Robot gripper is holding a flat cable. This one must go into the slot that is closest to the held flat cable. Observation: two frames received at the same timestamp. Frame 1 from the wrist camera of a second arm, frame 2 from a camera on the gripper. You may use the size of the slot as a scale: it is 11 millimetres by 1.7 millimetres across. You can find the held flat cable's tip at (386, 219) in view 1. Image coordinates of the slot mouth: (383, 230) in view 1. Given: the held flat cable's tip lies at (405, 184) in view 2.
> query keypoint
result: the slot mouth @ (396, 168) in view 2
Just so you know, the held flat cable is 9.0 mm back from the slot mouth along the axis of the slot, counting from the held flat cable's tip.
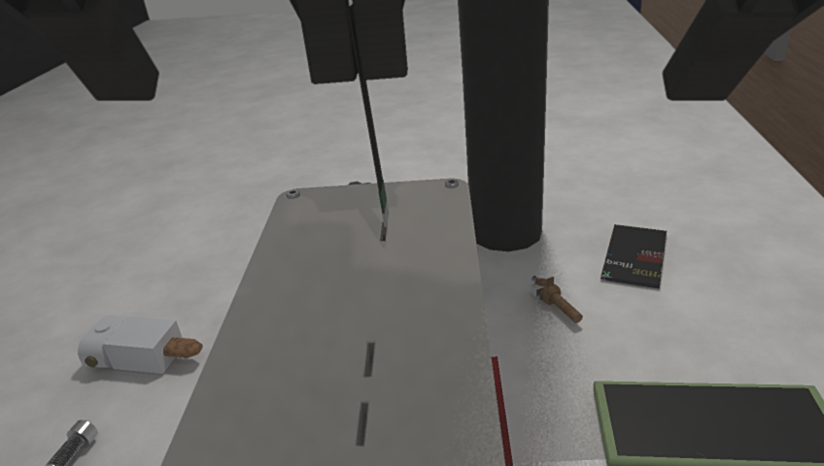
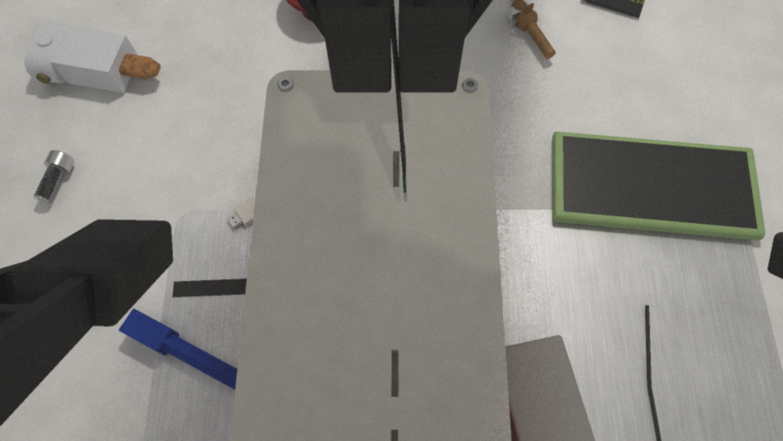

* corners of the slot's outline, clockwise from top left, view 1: (381, 221), (387, 221), (385, 240), (379, 240)
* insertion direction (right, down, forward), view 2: [0.00, 0.38, 0.93]
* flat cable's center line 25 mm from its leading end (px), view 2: (400, 122)
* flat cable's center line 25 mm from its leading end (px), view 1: (371, 131)
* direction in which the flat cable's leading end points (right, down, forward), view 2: [0.06, 0.47, 0.88]
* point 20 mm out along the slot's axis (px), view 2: (396, 129)
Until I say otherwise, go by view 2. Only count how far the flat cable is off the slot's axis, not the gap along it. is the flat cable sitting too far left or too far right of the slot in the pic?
too far right
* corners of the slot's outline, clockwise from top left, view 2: (393, 150), (399, 150), (399, 186), (392, 186)
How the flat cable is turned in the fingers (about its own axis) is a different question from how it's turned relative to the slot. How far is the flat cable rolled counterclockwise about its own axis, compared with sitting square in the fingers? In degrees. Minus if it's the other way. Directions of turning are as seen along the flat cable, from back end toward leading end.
0
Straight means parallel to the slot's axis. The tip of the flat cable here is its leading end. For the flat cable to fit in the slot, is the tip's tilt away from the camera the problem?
No
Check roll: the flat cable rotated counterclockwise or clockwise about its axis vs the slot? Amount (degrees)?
0°
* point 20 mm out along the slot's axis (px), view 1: (375, 169)
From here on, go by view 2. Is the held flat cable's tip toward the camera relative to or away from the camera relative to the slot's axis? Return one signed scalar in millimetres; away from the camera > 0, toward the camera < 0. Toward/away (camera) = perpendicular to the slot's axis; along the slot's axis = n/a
-9.1
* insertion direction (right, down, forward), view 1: [0.08, 0.85, 0.52]
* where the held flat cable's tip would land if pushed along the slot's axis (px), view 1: (390, 247)
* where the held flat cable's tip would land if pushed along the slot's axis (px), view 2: (404, 199)
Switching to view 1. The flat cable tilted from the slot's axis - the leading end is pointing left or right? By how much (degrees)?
3° right
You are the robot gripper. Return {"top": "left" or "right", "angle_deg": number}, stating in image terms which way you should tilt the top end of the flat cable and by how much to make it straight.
{"top": "right", "angle_deg": 3}
